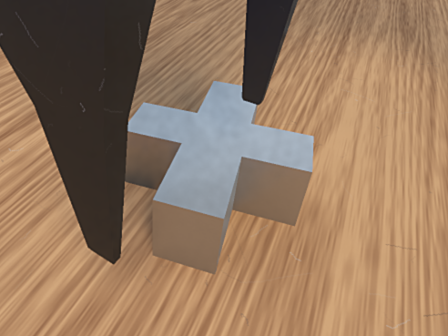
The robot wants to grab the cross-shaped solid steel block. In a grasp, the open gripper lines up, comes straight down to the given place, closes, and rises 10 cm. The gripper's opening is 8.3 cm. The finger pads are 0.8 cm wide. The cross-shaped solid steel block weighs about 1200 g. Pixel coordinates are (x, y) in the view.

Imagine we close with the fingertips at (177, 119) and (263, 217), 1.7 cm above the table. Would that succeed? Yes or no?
Yes
